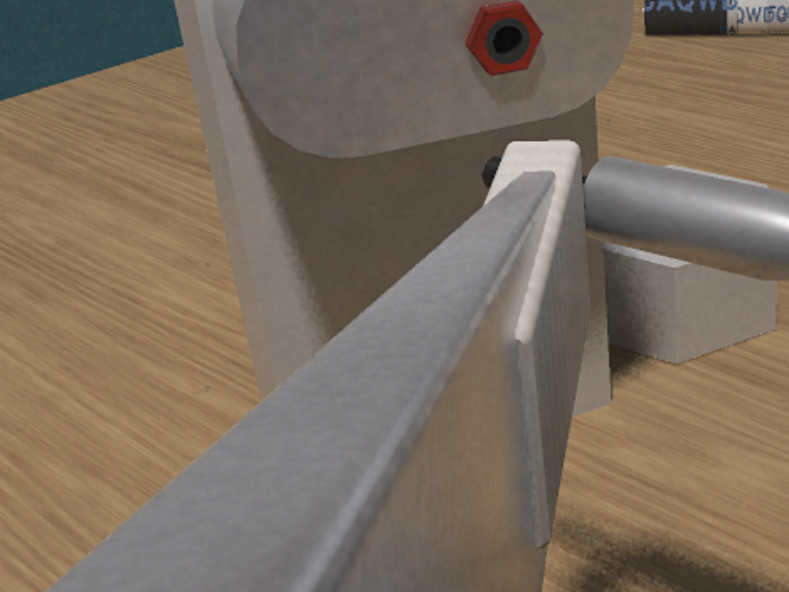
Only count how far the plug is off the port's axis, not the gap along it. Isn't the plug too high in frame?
No
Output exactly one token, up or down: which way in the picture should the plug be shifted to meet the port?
up
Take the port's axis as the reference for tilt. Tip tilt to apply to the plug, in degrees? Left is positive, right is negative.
-33°
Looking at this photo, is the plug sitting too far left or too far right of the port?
It's sitting too far left.
